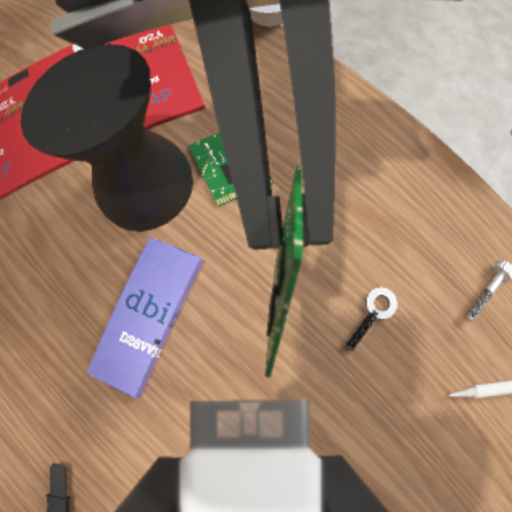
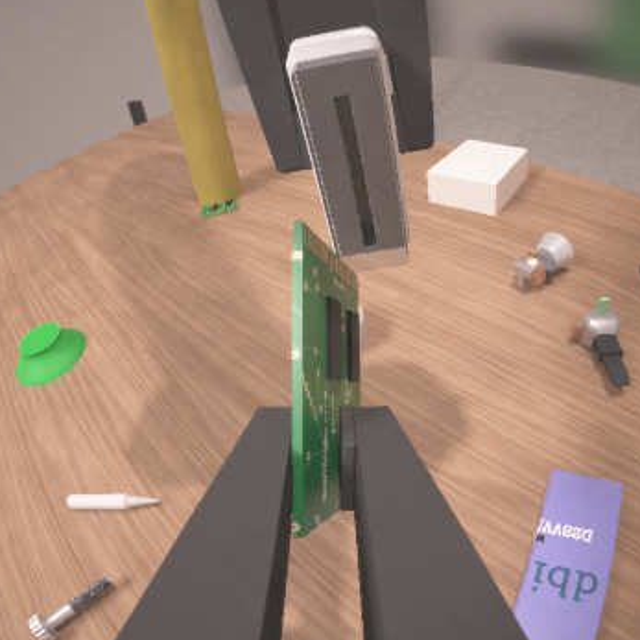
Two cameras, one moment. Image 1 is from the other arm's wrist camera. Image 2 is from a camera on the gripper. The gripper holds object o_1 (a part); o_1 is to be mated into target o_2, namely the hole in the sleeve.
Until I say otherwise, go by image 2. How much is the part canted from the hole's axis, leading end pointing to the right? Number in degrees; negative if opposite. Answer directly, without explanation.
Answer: 2

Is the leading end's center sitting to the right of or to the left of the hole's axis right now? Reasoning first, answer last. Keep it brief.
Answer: Leading end at (331, 253), hole at (358, 179)
Gap along the axis ≈ 18.2 mm
Pushed straight in, it lands at (330, 202)
Its miss has a component of 29.5 px to the left
Scale that way ≈ 4.53 px/mm
Offset = 29.5 / 4.53 = 6.5 mm
Answer: left

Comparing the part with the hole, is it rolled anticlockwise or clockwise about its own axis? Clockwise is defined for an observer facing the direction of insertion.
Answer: anticlockwise

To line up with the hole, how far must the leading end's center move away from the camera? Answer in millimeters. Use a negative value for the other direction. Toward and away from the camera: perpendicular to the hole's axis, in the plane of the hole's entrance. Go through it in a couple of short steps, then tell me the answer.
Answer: Image 2: leading end at (331, 253), hole at (358, 179)
Image 1: leading end at (281, 326), hole at (249, 407)
Let g be the gap along the axis, d the offset away from image 2's camera, and s the offset to the right in image 2
s ≈ -6.5 mm
In image 2 it looks 13.7 mm out along the axis: 0.5 g + 0.86 d + 0.05 s = 13.7
In image 1 it looks 18.0 mm out along the axis: 1.0 g - 0.04 d = 18.0
Solving: g = 18.2 mm, d = 5.7 mm
Answer: -5.7

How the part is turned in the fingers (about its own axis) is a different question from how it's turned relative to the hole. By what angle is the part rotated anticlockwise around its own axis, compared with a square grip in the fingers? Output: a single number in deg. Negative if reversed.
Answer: 18

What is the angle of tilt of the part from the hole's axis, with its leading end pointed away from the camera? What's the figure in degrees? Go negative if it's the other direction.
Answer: -34
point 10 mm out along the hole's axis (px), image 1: (249, 359)
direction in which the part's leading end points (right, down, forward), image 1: [-0.10, 0.75, -0.66]
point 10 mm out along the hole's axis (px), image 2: (361, 203)
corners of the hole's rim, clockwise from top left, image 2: (333, 98), (349, 95), (377, 246), (364, 248)
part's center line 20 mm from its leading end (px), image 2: (332, 356)
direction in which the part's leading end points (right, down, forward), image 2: [0.00, -0.98, 0.20]
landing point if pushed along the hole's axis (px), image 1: (282, 407)

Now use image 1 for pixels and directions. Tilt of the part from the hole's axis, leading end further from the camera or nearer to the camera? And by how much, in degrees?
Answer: 33° nearer
